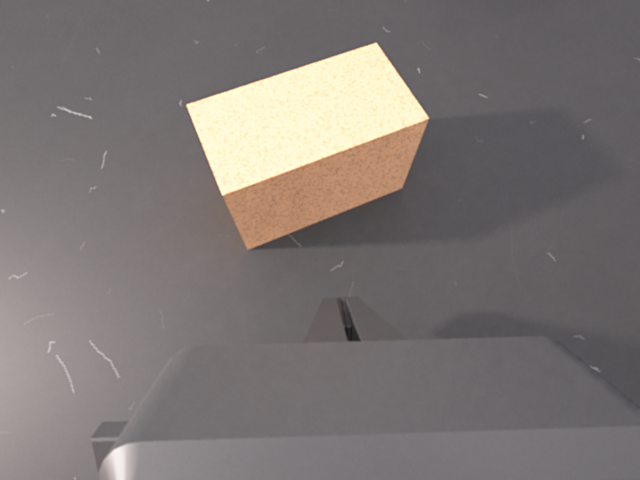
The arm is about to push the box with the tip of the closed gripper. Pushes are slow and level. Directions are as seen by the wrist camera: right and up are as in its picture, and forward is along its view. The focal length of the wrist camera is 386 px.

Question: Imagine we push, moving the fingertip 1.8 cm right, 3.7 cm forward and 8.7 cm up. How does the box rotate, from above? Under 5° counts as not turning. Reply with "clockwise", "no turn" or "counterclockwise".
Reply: counterclockwise

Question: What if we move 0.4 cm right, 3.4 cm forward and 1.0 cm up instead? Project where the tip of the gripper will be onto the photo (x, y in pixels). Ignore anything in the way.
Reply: (345, 277)

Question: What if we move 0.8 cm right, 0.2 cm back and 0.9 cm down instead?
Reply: (361, 333)

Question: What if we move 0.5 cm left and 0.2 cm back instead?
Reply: (328, 311)

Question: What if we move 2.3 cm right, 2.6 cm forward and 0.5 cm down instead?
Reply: (385, 310)

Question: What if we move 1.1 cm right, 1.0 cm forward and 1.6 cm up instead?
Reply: (364, 268)

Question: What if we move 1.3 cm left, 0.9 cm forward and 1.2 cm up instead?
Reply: (310, 278)
